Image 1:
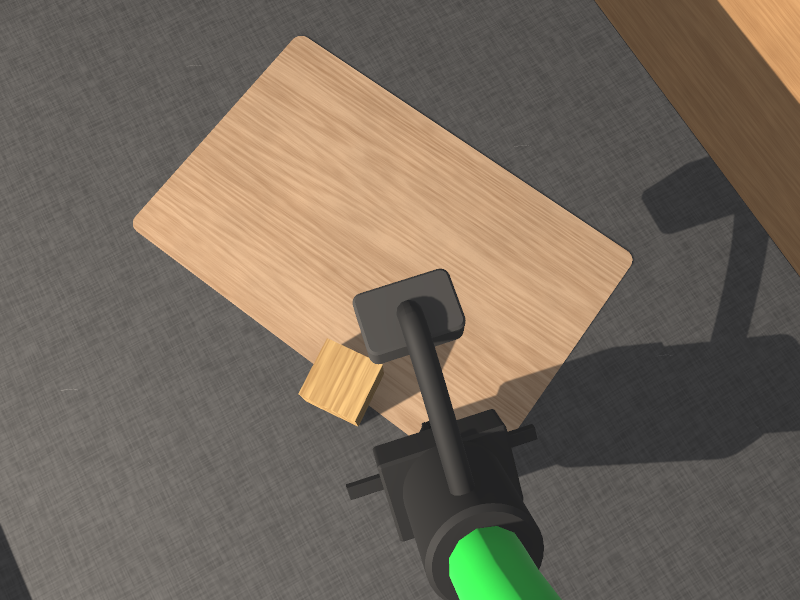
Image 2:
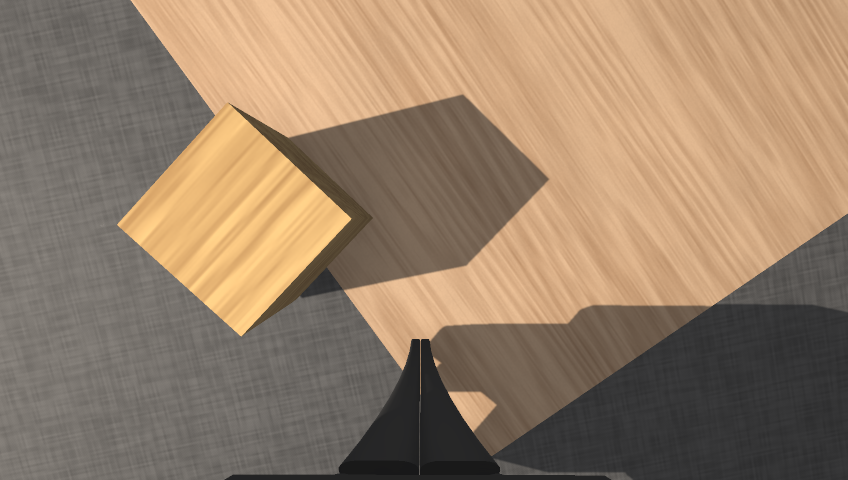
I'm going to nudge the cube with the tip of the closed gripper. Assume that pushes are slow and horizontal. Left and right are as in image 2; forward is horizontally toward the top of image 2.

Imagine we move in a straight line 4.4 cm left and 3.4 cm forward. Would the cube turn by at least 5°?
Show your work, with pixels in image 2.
The push goes from [420, 345] to [299, 254].
In image 2, it goes mostly left.
The center of mass is at [268, 220]. Projected to the push's height, it's at [287, 220].
The push's line passes below the center of mass.
Pushing left, below the center of mass, turns it clockwise.
Answer: Yes
